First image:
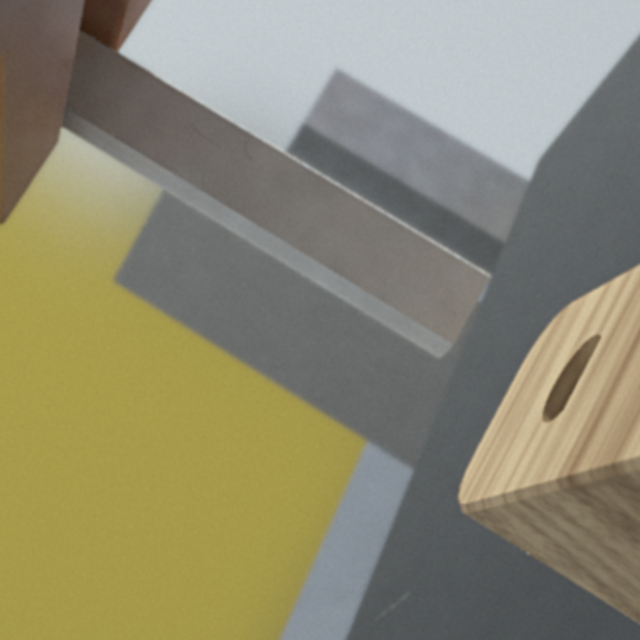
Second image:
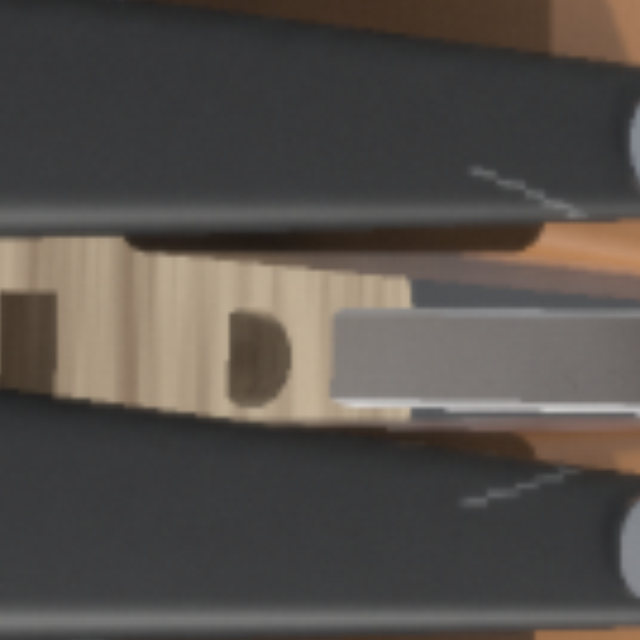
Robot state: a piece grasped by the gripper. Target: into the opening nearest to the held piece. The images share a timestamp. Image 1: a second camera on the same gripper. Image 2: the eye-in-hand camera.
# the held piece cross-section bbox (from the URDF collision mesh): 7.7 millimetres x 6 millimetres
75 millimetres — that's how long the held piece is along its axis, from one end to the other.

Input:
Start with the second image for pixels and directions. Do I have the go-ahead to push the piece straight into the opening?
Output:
Yes. It's lined up and straight, so slide it straight in.

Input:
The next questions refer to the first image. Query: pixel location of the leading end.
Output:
(463, 316)

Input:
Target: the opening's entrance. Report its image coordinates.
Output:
(571, 378)

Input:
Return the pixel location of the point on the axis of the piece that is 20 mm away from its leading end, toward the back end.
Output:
(242, 182)

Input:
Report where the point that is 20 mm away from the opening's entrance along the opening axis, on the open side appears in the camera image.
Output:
(344, 241)

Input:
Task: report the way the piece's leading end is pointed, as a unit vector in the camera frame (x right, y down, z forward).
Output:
[0.84, 0.52, -0.16]

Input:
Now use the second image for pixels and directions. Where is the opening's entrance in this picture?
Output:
(252, 357)

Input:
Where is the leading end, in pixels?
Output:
(352, 357)

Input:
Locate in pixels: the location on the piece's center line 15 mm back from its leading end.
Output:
(520, 359)

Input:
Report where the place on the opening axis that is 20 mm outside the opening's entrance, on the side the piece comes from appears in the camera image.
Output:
(471, 361)

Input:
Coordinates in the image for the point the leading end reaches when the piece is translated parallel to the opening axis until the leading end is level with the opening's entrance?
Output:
(253, 355)

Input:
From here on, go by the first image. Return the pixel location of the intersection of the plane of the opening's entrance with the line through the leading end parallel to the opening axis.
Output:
(569, 380)
